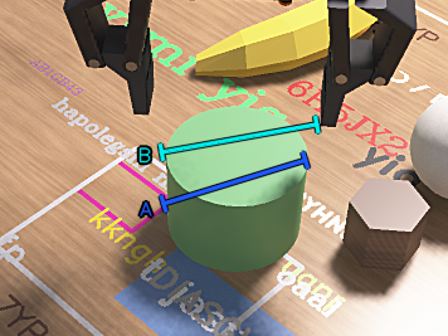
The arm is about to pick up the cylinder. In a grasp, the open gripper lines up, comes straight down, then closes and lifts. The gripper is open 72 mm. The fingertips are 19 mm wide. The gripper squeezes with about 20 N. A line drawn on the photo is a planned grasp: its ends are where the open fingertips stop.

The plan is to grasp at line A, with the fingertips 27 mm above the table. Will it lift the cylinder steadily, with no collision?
Yes.
